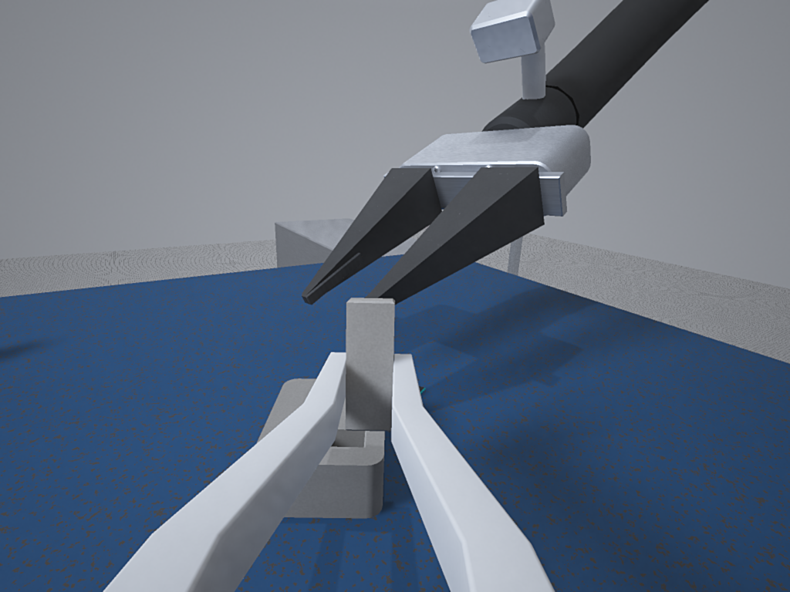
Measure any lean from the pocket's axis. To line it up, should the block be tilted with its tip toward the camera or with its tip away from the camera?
Tilt it 12.6° with its tip away from the camera.
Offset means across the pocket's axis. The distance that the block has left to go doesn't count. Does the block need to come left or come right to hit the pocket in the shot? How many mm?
Left, 9 mm
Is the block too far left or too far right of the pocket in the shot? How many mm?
Right, 9 mm
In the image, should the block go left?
Yes
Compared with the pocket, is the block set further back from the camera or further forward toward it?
Further forward
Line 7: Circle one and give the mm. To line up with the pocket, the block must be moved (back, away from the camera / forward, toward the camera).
Back, away from the camera, 12 mm
